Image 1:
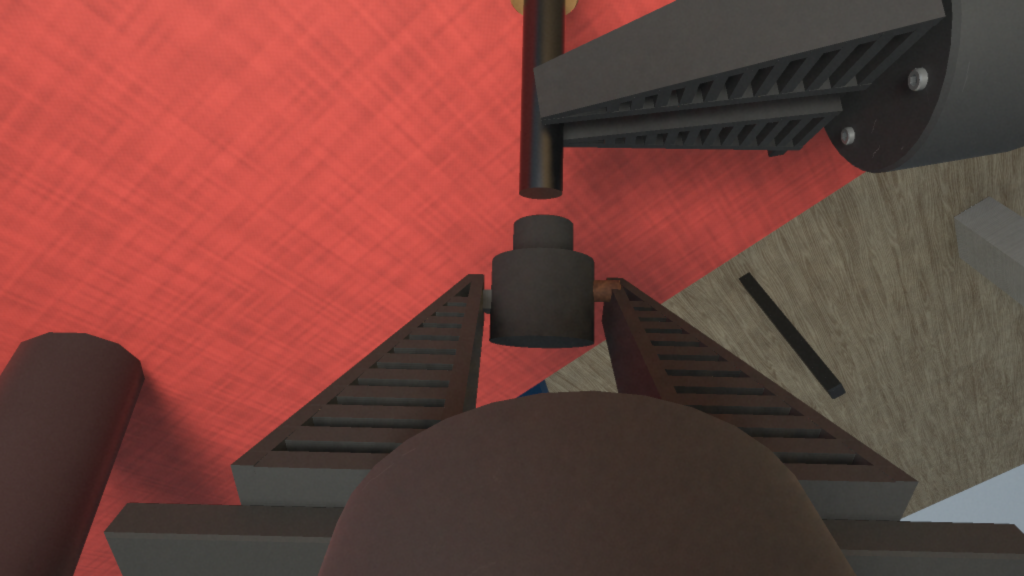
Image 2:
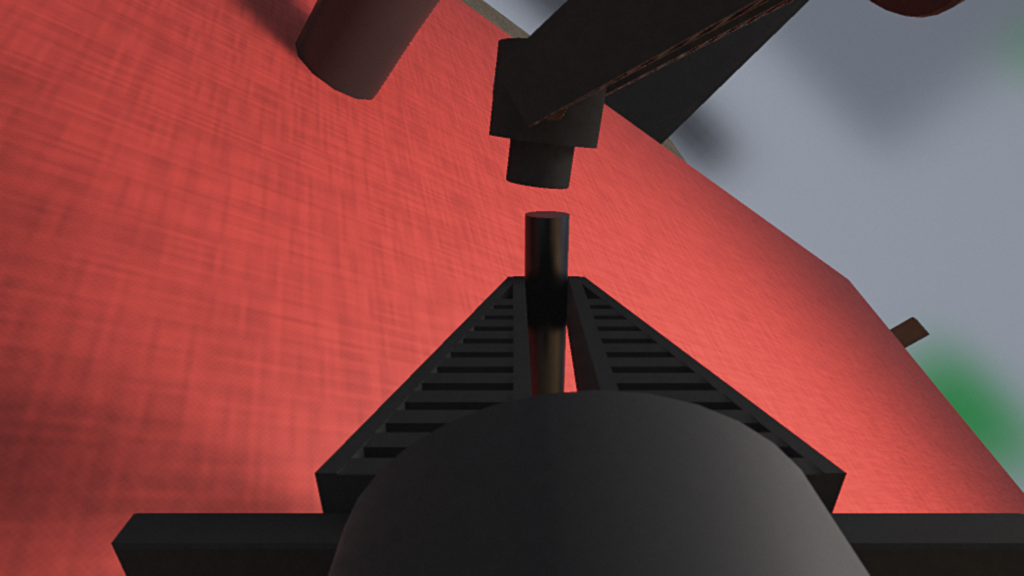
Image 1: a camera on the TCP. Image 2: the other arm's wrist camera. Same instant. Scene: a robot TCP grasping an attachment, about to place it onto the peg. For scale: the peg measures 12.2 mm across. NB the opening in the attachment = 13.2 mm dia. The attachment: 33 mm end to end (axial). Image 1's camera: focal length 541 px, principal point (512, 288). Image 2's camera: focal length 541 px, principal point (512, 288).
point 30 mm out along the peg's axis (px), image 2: (549, 97)

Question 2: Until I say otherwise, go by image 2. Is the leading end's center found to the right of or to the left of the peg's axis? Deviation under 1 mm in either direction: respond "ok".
left

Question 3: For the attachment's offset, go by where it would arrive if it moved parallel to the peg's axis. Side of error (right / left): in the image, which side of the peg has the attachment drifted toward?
Left
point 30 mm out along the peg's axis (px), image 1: (538, 300)
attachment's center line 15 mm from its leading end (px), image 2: (544, 125)
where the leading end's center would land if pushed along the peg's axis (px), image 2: (536, 214)
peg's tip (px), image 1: (540, 193)
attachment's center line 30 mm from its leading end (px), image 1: (541, 330)
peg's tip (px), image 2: (547, 214)
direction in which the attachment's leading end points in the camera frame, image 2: [-0.12, 0.95, 0.29]
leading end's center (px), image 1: (543, 224)

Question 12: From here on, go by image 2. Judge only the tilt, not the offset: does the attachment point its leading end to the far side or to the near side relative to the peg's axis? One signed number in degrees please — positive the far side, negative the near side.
0

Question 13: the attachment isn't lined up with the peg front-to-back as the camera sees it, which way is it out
forward, toward the camera

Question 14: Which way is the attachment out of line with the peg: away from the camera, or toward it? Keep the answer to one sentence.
It is out of line toward the camera.

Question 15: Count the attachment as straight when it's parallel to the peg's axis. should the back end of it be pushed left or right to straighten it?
left
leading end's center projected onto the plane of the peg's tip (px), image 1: (544, 196)
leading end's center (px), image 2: (537, 184)
